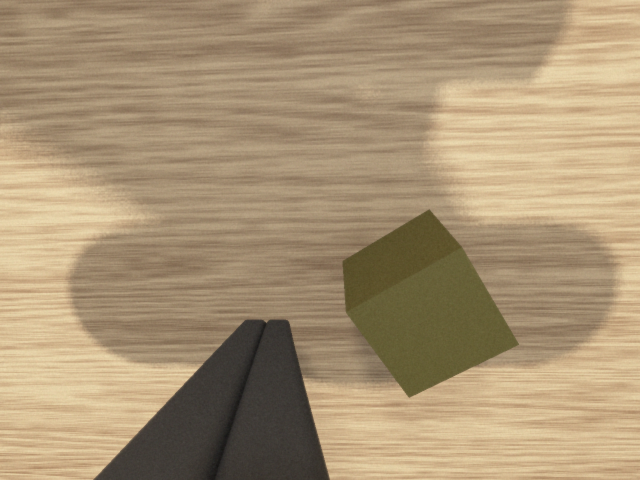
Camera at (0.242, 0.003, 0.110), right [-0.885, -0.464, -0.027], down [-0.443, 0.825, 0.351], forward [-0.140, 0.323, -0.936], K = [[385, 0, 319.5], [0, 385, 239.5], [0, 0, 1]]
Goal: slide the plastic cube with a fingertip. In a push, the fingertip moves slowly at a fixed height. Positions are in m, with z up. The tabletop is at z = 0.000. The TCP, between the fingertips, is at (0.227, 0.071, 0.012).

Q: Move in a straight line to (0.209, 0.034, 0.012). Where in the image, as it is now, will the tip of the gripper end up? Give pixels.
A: (384, 259)

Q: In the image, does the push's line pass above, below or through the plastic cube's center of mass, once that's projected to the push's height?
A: Above it

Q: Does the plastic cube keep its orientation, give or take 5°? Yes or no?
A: No
